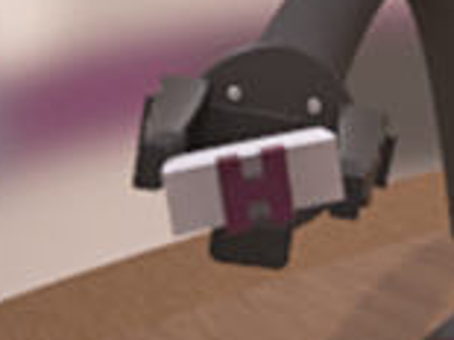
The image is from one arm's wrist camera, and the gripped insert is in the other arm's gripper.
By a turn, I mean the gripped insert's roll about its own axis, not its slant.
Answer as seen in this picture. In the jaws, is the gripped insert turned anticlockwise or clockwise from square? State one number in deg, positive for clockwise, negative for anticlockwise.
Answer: -19

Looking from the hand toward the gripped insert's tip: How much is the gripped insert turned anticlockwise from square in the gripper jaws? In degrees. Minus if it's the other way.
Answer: -19
